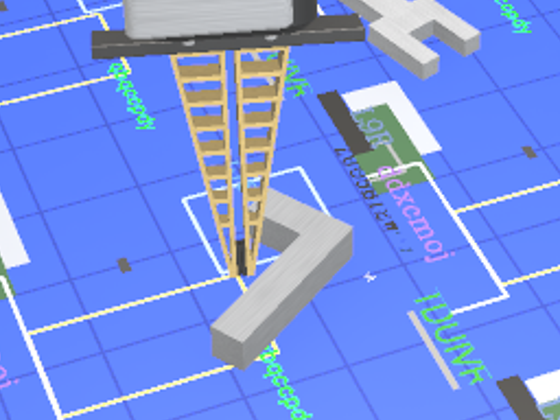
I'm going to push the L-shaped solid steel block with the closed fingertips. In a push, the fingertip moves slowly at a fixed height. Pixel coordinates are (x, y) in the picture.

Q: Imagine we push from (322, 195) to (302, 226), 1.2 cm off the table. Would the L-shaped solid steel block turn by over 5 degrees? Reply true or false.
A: false
